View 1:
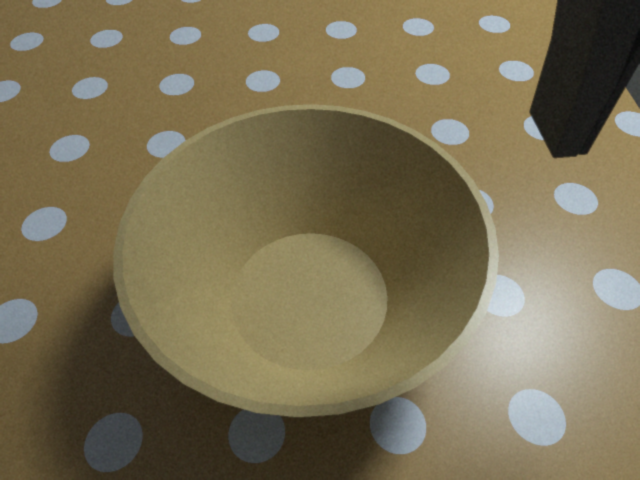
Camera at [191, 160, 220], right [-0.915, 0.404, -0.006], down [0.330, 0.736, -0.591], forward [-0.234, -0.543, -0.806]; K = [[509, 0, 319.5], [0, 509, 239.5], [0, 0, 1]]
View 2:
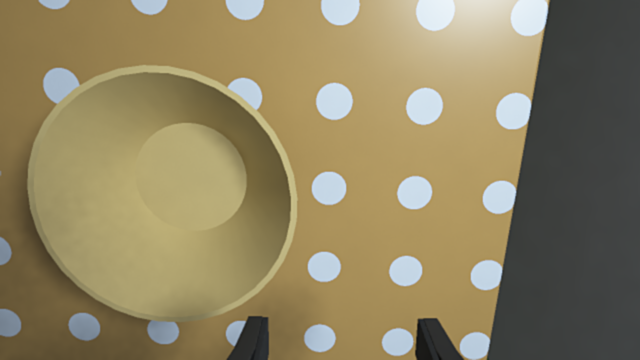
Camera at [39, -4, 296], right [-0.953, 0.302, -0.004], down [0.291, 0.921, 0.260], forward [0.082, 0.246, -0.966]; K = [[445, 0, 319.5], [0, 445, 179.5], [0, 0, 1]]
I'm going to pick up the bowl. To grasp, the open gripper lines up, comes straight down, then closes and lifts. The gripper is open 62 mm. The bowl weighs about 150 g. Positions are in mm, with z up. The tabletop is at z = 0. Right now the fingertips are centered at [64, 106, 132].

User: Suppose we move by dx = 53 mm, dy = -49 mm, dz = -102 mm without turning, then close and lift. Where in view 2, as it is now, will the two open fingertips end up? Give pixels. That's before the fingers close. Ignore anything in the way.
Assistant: [181, 194] and [280, 195]

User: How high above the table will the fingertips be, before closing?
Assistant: 30 mm

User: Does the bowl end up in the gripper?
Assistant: No.

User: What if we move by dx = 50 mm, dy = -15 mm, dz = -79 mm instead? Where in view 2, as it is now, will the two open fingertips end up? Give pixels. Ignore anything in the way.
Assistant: [196, 257] and [300, 258]

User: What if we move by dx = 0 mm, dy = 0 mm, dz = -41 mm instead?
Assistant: [278, 286] and [399, 288]

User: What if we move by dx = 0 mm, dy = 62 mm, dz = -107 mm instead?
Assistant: [316, 317] and [406, 318]

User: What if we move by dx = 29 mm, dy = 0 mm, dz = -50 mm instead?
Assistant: [227, 293] and [343, 295]

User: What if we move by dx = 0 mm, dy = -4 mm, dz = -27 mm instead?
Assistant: [272, 294] and [402, 295]
